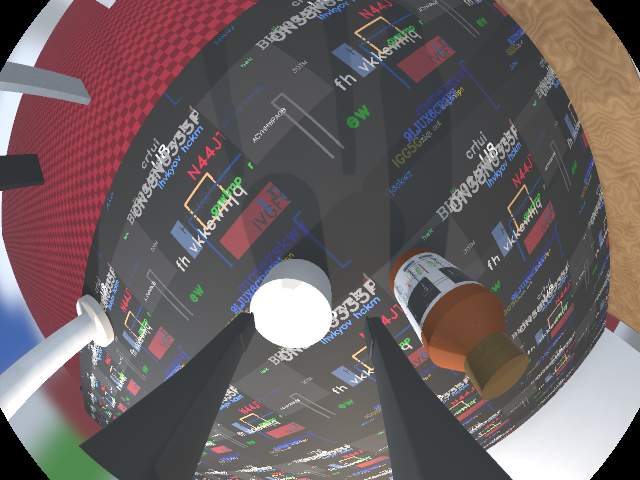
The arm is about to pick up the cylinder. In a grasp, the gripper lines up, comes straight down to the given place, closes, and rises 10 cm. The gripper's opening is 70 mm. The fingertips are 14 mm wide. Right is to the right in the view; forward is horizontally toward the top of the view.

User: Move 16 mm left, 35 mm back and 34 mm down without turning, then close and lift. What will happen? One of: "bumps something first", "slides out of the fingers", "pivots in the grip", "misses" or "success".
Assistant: slides out of the fingers

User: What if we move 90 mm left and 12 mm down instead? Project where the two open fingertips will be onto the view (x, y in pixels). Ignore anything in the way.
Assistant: [160, 299] and [233, 310]
